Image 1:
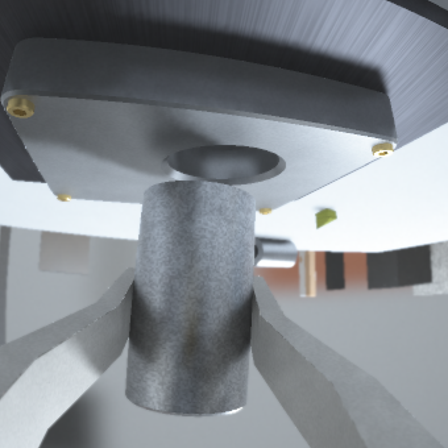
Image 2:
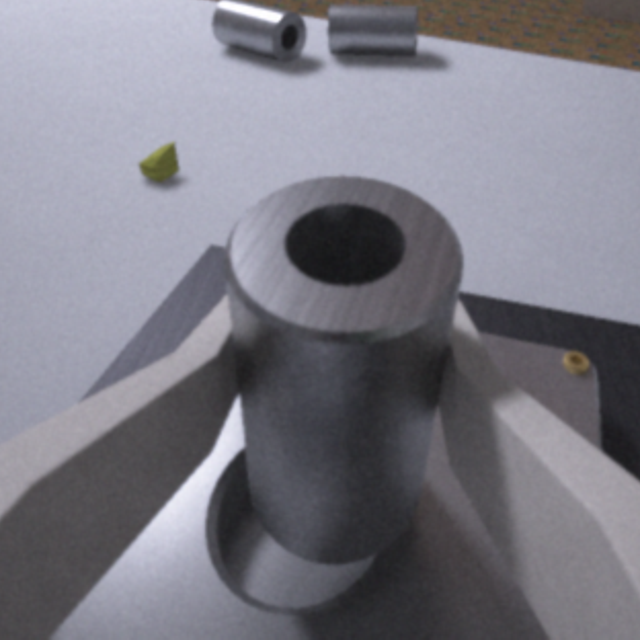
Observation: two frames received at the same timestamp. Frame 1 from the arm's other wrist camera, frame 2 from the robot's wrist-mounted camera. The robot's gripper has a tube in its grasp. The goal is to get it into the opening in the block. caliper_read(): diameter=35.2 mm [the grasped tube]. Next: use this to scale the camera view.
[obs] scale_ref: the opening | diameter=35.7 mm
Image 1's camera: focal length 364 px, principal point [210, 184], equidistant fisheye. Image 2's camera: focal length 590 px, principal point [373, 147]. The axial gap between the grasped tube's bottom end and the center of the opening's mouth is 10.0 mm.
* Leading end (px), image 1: [199, 200]
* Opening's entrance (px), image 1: [223, 168]
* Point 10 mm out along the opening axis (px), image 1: [223, 199]
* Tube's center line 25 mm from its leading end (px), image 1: [193, 280]
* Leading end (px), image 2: [336, 467]
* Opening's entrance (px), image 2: [301, 504]
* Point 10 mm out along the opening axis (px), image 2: [299, 475]
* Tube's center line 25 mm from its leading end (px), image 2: [339, 393]
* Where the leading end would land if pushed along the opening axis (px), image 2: [338, 496]
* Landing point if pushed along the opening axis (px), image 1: [199, 170]

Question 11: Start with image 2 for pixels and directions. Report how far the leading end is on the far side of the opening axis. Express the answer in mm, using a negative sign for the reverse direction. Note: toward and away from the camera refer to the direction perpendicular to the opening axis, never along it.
0.6

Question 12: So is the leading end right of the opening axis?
Yes

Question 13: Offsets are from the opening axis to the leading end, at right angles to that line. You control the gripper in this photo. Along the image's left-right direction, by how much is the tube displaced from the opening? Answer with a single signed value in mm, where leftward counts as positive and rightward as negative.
-7.7 mm

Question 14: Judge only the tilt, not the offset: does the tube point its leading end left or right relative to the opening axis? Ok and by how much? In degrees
2° left

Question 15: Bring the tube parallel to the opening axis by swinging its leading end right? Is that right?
Yes

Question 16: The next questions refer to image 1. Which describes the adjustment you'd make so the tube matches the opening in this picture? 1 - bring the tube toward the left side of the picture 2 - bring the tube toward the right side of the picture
2

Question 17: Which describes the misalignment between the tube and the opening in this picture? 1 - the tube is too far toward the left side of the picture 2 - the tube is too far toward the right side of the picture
1

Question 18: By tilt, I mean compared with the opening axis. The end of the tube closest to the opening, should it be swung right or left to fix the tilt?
It should be swung left.

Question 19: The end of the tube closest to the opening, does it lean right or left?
It leans right.

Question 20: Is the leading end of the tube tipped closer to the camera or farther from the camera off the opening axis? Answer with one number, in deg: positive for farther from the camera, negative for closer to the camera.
4

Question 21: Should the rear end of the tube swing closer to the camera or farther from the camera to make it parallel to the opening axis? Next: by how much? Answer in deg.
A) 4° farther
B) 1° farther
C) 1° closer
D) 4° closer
A
